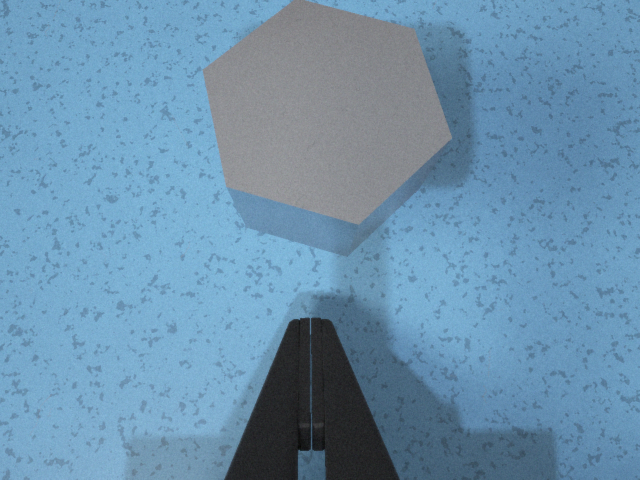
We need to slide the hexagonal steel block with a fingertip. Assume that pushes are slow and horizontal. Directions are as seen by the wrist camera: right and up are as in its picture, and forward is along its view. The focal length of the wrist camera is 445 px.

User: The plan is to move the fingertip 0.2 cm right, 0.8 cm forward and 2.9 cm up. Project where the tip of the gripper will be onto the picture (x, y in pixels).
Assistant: (319, 206)

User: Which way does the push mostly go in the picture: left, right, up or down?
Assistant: up

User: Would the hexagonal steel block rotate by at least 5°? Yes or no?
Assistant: No
